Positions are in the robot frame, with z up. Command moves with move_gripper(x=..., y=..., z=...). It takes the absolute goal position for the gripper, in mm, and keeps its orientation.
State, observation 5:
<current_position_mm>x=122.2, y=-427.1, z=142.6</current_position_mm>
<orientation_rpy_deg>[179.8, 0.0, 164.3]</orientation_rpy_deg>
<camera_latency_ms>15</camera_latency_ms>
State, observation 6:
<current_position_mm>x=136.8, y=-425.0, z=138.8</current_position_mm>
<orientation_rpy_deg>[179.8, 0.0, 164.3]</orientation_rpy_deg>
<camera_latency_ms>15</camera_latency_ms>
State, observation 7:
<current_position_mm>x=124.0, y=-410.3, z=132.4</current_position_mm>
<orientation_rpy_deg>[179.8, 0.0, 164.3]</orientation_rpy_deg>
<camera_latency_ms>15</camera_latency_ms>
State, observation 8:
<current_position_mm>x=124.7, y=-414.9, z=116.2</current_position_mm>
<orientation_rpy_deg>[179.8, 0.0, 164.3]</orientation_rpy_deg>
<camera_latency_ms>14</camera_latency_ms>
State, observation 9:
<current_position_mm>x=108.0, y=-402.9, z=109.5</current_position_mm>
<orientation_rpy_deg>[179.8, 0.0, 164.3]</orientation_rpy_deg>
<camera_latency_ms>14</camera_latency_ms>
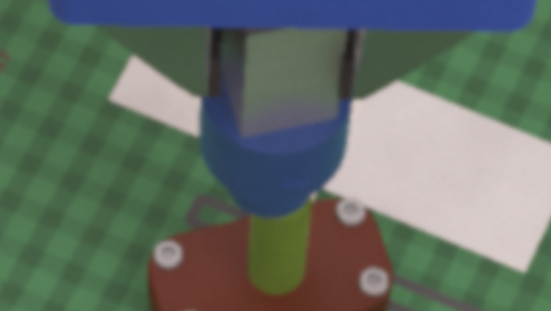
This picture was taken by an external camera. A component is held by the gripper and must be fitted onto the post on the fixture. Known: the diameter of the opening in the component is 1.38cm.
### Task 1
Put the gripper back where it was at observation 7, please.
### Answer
move_gripper(x=124.0, y=-410.3, z=132.4)
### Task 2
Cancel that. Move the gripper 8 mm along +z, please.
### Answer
move_gripper(x=108.0, y=-402.9, z=117.5)
